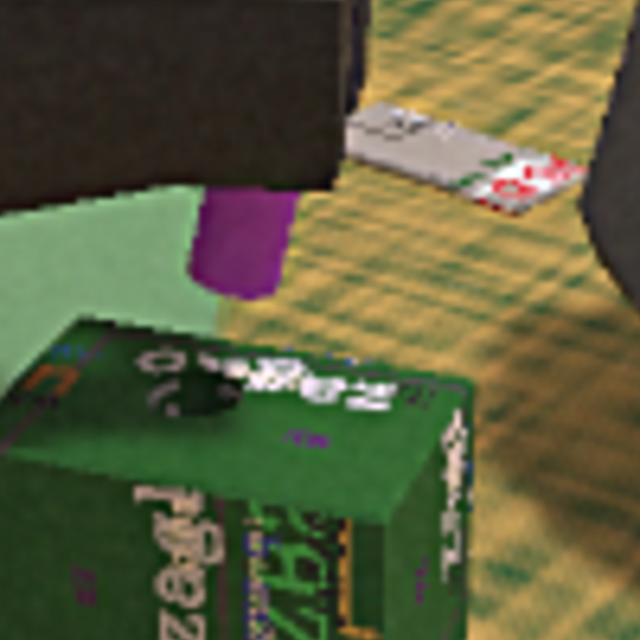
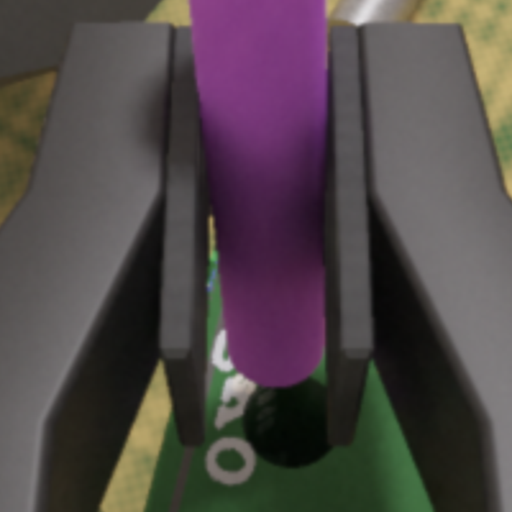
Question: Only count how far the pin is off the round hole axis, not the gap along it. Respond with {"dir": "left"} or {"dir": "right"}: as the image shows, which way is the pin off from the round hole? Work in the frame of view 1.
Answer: {"dir": "right"}
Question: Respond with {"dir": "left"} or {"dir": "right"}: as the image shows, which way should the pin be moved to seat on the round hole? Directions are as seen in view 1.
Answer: {"dir": "left"}
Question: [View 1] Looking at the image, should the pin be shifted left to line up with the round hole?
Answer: Yes
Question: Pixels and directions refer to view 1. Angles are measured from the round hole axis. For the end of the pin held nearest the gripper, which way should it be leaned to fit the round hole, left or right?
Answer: left
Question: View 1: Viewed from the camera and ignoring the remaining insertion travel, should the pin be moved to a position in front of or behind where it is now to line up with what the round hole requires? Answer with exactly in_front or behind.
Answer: in_front
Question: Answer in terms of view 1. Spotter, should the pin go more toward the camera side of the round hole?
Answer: Yes
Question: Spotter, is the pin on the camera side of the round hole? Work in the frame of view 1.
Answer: No
